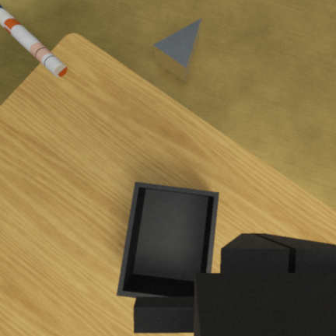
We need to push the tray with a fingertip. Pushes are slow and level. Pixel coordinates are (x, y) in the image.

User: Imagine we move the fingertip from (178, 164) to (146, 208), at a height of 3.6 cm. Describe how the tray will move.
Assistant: It slides, and turns counterclockwise by about 20° (seen from above).
